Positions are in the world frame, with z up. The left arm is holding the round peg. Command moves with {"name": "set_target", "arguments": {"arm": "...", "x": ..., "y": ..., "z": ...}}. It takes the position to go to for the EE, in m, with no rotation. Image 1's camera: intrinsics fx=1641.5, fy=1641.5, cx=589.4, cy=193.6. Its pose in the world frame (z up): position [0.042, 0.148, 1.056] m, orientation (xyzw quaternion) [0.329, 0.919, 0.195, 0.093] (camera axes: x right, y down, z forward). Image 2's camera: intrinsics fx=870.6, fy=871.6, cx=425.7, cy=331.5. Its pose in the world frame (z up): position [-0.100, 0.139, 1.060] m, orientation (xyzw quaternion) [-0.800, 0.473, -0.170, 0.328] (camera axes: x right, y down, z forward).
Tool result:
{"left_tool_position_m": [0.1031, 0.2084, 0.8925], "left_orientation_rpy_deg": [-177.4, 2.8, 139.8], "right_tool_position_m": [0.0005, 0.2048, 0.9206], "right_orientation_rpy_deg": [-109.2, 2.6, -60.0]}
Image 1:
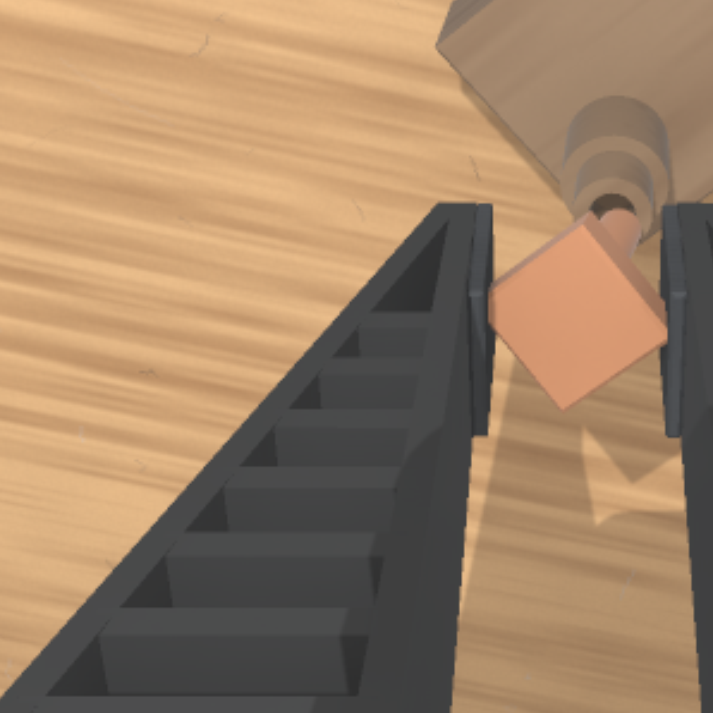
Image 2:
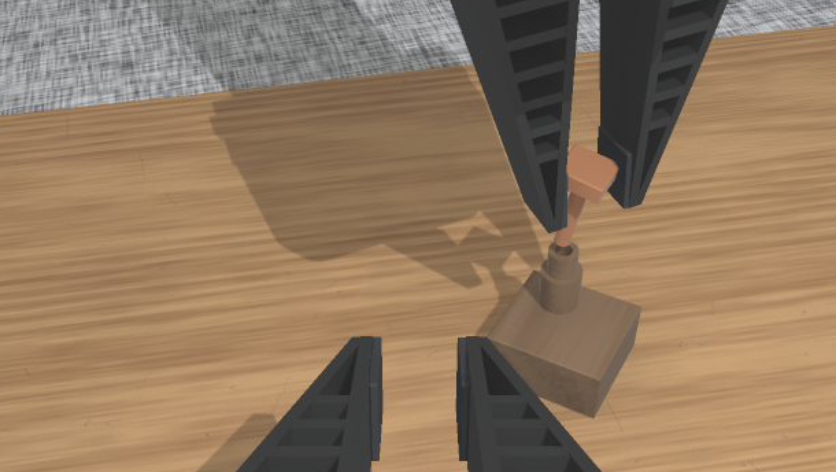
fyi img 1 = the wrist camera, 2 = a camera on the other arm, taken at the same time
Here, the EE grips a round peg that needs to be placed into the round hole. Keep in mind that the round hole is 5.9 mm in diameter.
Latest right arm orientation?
[-109.2, 2.6, -60.0]
